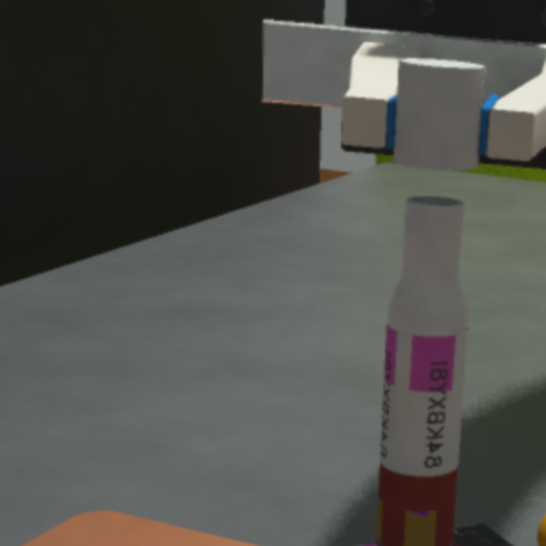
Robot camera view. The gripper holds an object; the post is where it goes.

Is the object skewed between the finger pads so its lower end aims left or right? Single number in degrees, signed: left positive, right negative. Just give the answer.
0
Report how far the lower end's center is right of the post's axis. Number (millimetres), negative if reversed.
0
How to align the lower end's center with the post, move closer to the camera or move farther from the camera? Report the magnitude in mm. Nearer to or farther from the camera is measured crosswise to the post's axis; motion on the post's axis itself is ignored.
0 mm
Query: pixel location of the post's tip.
(435, 201)
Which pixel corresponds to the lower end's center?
(435, 163)
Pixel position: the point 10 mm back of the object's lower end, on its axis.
(438, 112)
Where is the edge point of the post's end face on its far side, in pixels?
(435, 195)
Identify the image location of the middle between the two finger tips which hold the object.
(437, 128)
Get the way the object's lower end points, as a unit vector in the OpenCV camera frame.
[-0.08, 0.93, 0.35]
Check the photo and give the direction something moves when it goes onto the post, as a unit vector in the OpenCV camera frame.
[-0.08, 0.93, 0.36]
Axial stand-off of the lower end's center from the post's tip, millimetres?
8 mm
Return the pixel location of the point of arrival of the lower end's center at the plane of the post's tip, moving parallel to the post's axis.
(433, 200)
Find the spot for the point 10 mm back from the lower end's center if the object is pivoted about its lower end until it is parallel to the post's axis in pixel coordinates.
(438, 112)
